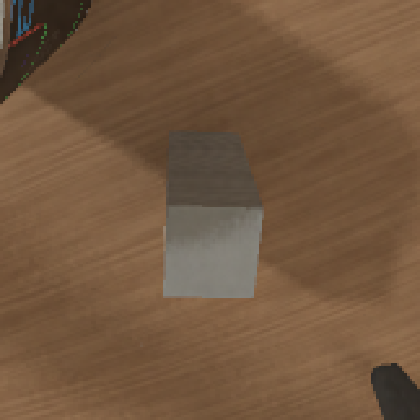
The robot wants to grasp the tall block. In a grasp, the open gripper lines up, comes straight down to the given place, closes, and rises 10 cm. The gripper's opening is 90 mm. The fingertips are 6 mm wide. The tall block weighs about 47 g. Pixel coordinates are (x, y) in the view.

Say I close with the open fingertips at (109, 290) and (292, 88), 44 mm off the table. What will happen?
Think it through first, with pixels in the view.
Way in: clear.
The fingers overlap it by 23 mm from their tips.
They meet a corner or a slope.
That's too steep for friction to hold.
Answer: It slips out as the fingers close.
